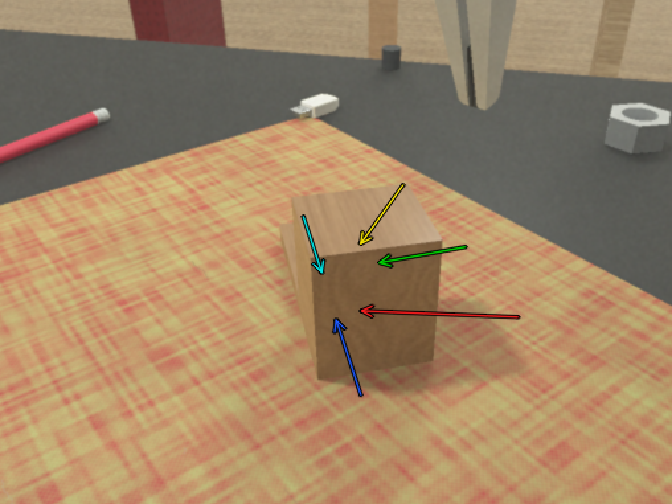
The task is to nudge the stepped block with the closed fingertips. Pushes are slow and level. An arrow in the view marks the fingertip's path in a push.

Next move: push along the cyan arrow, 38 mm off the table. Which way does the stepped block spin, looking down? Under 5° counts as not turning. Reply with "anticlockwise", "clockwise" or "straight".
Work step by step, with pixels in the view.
The push goes from (303, 216) to (321, 272).
In the view, it goes mostly down.
The center of mass is at (357, 275). Projected to the push's height, it's at (357, 256).
The push's line passes left of the center of mass.
Pushing down, left of the center of mass, turns it counterclockwise.
Answer: anticlockwise
